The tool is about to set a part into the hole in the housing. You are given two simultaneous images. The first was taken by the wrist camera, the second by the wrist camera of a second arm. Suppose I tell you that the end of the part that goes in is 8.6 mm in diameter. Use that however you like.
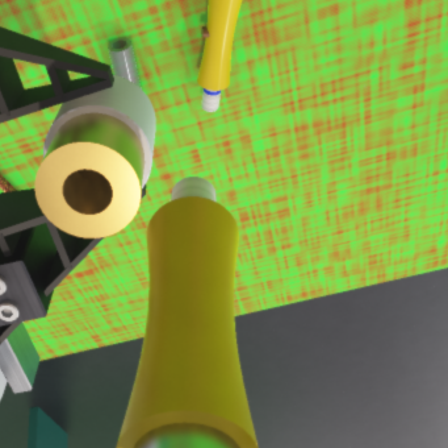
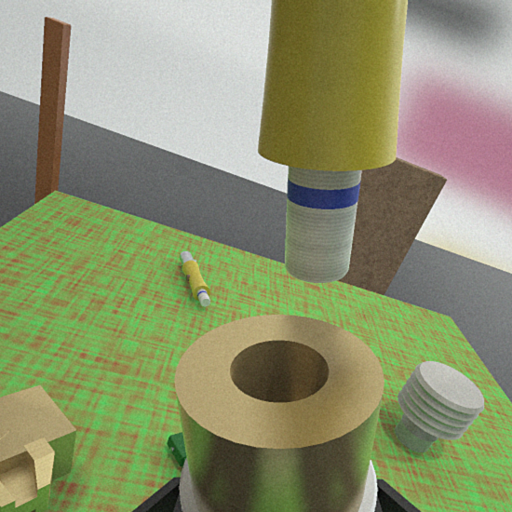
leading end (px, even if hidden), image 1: (193, 195)
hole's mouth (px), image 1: (87, 192)
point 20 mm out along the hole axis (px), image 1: (71, 246)
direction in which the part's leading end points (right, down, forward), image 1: [0.05, -0.57, 0.82]
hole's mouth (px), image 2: (279, 368)
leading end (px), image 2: (316, 268)
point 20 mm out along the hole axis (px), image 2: (281, 155)
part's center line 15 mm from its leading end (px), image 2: (326, 151)
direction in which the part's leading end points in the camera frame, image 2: [-0.03, 0.81, 0.59]
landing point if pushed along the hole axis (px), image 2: (315, 278)
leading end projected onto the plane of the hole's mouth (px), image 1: (193, 192)

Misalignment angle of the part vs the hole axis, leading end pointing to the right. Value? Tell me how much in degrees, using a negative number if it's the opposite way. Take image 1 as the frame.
1

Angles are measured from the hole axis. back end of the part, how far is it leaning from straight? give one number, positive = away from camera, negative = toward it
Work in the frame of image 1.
+2°

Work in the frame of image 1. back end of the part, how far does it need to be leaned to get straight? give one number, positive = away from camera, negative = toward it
-2°

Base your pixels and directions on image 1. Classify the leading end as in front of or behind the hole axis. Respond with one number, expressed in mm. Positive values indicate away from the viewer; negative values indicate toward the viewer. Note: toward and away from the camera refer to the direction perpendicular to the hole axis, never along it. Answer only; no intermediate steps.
-3.2

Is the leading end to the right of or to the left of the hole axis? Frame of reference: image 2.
right
